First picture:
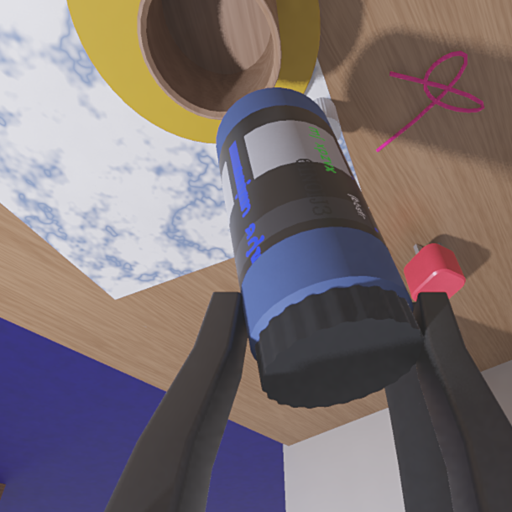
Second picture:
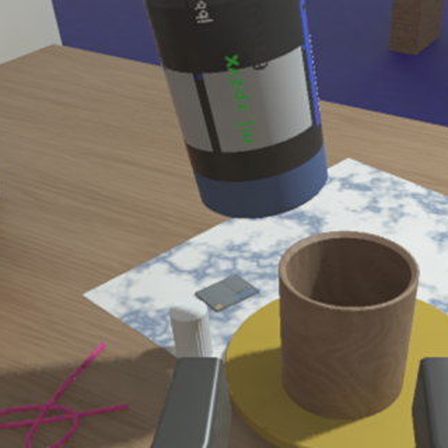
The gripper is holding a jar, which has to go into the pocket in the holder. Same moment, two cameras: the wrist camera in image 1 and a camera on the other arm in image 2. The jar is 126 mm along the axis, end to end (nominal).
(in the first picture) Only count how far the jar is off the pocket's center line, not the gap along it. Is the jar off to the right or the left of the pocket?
It's off to the right.
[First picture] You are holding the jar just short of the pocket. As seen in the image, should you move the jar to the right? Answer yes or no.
No
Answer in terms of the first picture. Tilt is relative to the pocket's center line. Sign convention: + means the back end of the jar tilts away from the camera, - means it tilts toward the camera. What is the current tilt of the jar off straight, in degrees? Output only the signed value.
+2
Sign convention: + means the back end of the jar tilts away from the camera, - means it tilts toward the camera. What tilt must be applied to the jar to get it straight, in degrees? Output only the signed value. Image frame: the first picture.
-2
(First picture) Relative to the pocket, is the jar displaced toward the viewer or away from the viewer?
Away from the viewer
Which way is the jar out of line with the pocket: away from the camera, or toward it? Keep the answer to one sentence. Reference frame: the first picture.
It is out of line away from the camera.
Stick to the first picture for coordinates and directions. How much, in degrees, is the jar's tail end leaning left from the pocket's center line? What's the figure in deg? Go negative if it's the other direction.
-9
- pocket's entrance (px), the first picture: [212, 50]
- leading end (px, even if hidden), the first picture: [275, 145]
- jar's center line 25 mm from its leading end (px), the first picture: [284, 176]
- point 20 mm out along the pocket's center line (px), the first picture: [209, 67]
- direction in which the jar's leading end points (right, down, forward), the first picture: [-0.25, -0.80, 0.55]
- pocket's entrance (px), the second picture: [349, 266]
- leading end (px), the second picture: [264, 187]
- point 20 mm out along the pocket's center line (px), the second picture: [351, 226]
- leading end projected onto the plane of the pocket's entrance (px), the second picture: [267, 247]
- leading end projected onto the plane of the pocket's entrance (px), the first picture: [273, 117]
